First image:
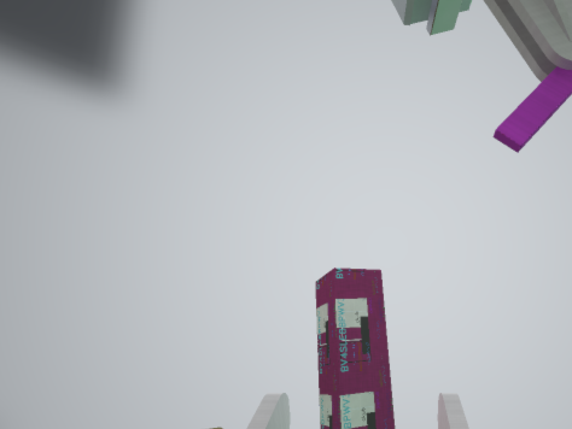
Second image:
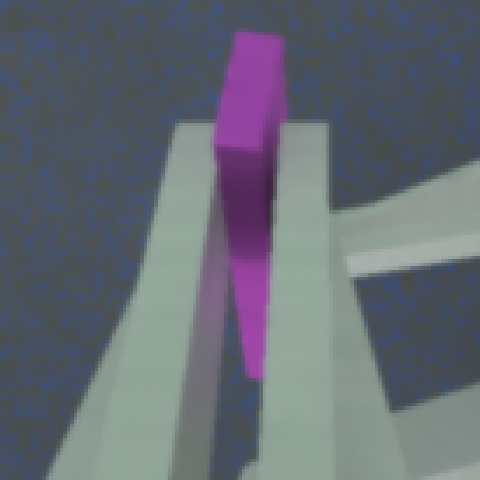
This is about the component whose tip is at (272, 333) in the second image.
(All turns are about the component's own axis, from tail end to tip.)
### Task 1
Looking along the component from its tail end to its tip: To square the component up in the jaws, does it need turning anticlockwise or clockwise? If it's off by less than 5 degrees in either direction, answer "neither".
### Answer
Anticlockwise

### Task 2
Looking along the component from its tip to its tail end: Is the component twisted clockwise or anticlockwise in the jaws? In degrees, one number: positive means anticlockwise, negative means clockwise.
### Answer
8.4

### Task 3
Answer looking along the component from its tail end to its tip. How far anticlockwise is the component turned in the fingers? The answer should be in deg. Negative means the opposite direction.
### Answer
-8.4

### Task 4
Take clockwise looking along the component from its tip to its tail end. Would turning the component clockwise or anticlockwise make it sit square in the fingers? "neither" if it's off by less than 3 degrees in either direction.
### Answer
Clockwise
